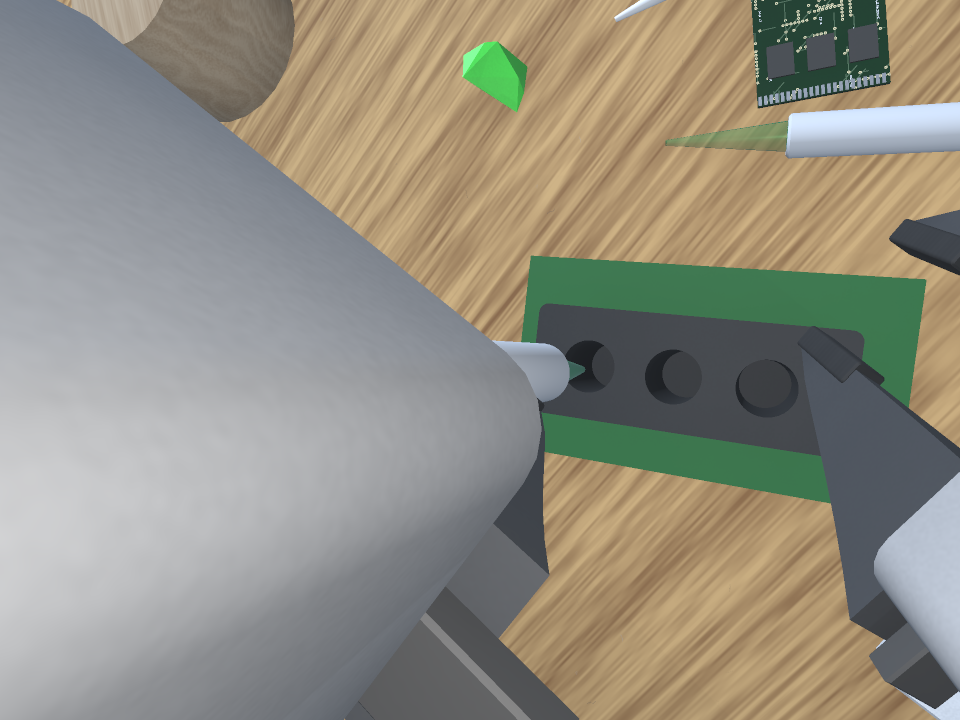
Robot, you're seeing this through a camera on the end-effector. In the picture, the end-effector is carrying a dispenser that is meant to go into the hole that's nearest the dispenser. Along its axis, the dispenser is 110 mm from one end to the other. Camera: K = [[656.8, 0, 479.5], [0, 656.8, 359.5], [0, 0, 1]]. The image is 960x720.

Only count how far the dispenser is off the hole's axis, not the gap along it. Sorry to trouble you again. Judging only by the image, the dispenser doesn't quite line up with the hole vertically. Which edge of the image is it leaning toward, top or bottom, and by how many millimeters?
Bottom, 1.0 mm
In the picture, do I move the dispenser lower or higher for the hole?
Move it higher in the picture.
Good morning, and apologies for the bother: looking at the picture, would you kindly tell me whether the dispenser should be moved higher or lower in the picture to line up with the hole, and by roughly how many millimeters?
Higher, by 1.0 mm
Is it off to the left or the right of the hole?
left
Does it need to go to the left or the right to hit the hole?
right
